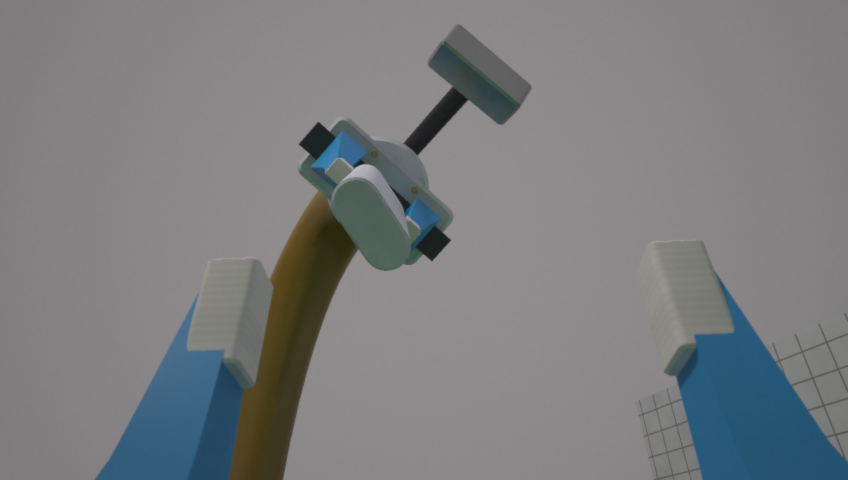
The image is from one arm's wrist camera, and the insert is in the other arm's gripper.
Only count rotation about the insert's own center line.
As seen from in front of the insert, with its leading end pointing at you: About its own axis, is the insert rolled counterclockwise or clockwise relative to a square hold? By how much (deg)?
15.0° clockwise
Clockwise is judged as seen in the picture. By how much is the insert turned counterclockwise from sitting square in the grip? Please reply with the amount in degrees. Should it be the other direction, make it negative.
-15.0
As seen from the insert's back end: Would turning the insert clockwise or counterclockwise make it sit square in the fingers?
Clockwise
